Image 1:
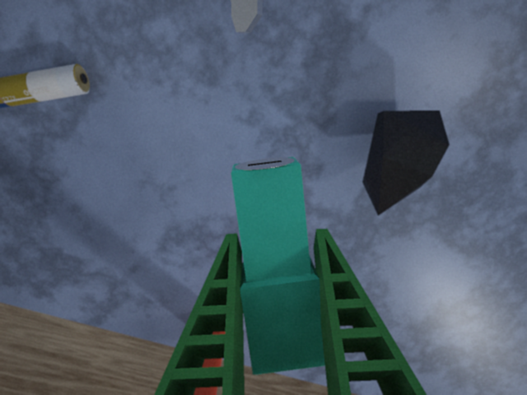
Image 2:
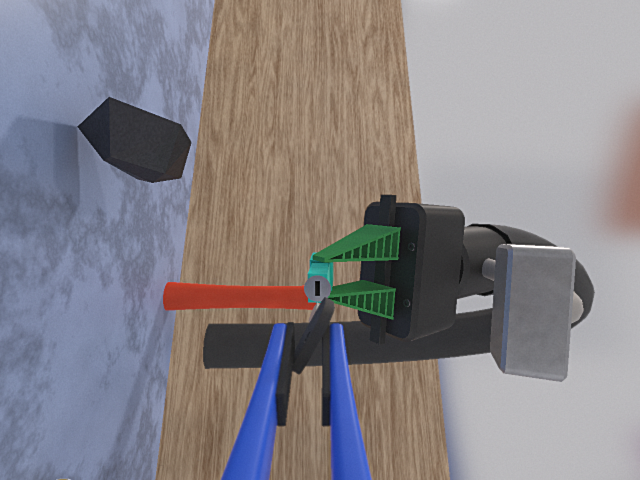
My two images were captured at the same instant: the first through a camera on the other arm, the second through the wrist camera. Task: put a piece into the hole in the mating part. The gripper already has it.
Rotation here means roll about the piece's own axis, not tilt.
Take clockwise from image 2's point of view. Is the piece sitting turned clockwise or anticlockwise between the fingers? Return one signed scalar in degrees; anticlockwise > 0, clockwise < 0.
-29
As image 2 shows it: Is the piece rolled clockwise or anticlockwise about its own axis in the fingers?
Clockwise
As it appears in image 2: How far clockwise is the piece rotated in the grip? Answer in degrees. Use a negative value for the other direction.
29
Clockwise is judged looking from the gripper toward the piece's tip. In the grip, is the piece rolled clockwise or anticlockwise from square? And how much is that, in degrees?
Clockwise, 29°
